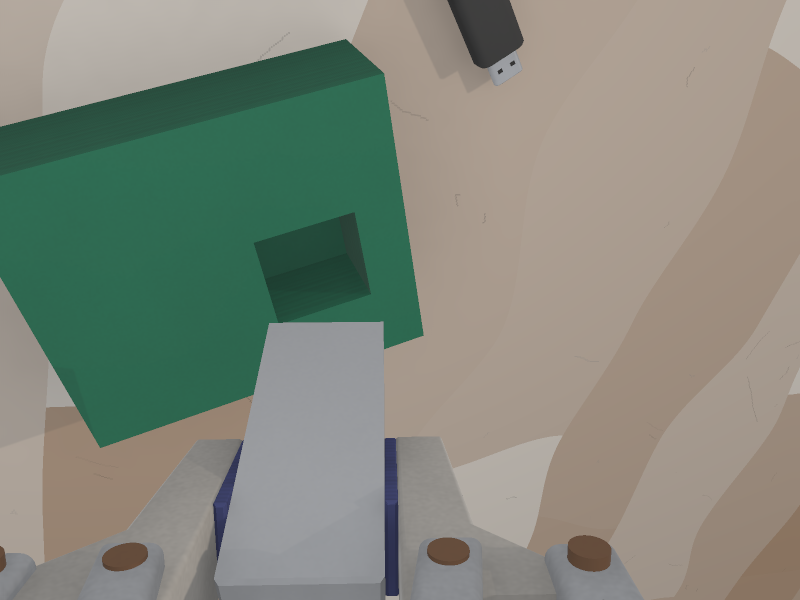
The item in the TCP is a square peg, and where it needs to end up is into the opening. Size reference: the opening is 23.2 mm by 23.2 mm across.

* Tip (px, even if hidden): [329, 364]
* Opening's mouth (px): [315, 269]
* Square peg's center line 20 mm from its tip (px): [322, 442]
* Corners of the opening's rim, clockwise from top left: [253, 242], [354, 212], [371, 294], [278, 324]
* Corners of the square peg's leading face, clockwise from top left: [273, 323], [380, 322], [381, 402], [282, 403]
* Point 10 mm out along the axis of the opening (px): [327, 292]
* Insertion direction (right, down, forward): [-0.34, -0.54, 0.77]

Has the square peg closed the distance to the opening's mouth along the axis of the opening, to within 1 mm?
No
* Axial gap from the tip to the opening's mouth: 35.9 mm
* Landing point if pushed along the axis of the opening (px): [286, 268]

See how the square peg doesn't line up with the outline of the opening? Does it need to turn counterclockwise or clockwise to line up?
counterclockwise

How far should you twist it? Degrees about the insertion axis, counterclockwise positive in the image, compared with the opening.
+8.5

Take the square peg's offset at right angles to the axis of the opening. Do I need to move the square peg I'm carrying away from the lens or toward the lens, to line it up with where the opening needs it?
I need to move it away from the lens.

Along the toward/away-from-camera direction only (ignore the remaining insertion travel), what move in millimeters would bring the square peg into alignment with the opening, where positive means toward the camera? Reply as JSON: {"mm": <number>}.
{"mm": -3.7}

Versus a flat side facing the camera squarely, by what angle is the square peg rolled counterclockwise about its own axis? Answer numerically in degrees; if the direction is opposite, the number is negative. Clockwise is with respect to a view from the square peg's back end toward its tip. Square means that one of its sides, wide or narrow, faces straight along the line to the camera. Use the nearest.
7.0

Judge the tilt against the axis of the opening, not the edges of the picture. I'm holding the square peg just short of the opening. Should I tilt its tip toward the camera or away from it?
Toward the camera.

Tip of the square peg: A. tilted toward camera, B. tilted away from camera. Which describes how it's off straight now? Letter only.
B

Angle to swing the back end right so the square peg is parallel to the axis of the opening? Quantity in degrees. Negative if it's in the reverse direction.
17.9

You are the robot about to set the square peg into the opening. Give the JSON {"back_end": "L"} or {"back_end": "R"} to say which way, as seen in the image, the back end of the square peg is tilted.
{"back_end": "L"}
